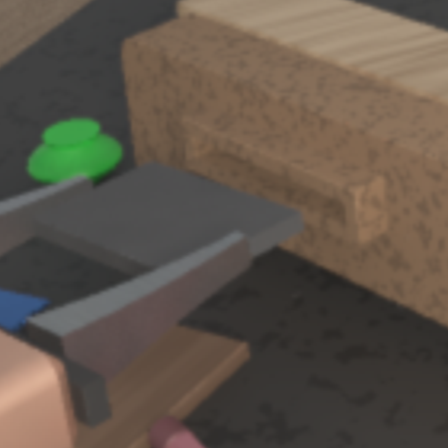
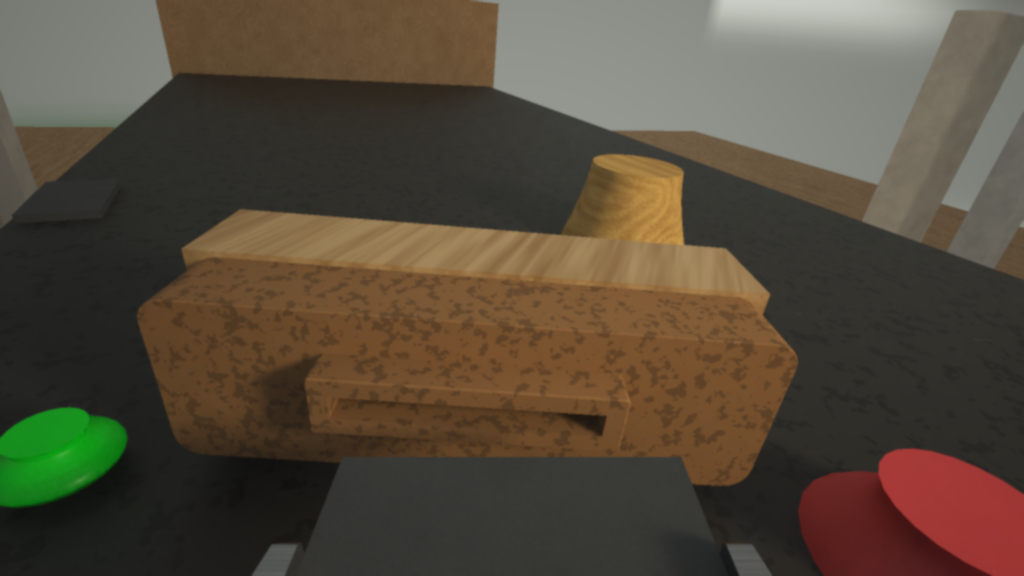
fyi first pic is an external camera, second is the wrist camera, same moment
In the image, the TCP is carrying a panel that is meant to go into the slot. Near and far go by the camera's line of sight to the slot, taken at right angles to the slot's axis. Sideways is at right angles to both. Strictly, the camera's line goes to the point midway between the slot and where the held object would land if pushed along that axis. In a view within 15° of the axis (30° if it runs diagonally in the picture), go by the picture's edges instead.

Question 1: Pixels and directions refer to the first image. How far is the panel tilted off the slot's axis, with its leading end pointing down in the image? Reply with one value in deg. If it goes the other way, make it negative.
0.0
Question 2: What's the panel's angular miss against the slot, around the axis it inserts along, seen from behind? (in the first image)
4.9 degrees counterclockwise
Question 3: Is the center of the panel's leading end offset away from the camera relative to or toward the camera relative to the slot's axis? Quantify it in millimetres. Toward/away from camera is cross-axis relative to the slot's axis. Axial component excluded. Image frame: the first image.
toward, 13.5 mm
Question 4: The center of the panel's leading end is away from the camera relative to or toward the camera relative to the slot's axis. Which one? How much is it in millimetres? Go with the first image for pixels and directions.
toward, 13.5 mm
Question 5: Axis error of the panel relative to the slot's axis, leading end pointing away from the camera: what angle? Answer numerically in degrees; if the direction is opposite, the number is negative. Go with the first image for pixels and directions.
0.0
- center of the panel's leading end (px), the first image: (225, 193)
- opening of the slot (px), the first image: (266, 179)
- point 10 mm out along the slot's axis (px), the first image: (239, 193)
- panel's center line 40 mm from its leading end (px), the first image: (106, 253)
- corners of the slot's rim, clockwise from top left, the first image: (192, 136), (344, 203), (346, 225), (194, 157)
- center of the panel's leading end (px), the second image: (511, 465)
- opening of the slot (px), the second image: (467, 417)
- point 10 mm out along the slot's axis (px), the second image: (464, 447)
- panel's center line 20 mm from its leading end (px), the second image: (511, 559)
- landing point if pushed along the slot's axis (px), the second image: (511, 393)
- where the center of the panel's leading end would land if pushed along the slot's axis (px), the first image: (286, 162)
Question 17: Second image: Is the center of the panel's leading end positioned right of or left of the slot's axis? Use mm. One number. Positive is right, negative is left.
10.5
